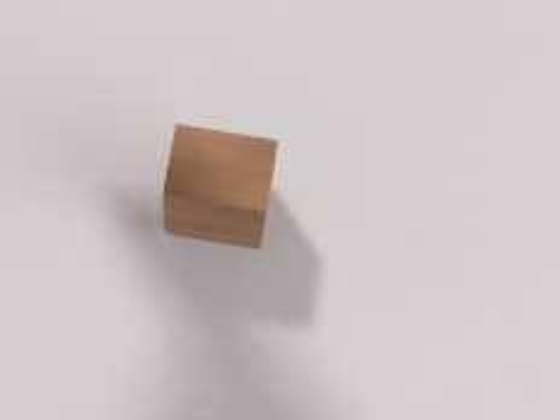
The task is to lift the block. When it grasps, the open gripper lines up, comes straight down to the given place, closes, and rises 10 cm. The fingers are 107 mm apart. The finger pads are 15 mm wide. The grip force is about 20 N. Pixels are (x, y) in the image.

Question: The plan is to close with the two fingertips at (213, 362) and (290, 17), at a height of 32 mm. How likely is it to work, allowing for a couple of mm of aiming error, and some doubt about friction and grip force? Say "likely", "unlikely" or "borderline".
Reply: borderline
